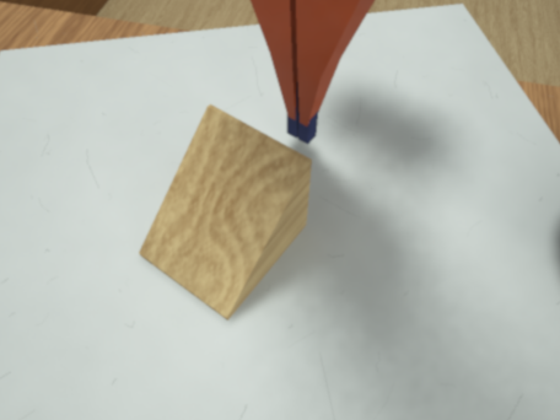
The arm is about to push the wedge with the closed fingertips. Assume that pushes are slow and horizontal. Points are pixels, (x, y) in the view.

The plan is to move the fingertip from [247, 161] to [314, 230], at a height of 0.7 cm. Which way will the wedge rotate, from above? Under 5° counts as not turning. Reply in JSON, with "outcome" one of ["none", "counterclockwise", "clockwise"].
{"outcome": "clockwise"}
